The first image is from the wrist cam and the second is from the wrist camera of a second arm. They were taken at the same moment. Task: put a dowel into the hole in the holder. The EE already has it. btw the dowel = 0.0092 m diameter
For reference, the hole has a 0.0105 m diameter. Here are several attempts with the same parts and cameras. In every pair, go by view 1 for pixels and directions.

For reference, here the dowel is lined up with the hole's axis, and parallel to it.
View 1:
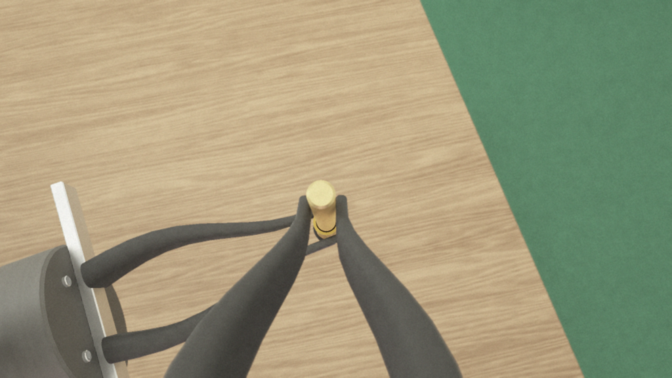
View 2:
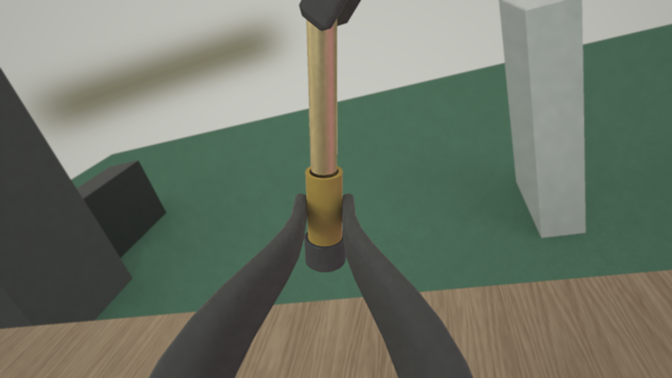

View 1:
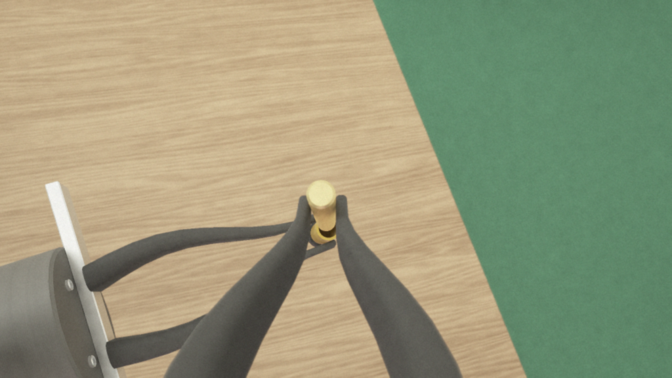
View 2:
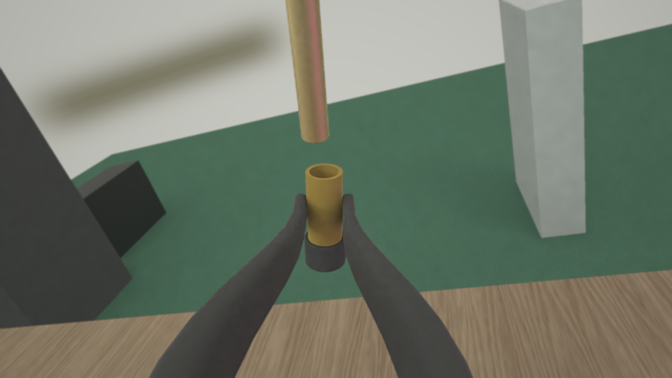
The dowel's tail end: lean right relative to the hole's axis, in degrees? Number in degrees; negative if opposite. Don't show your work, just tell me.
-9
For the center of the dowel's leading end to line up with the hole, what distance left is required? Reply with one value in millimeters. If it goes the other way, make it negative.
-3.1
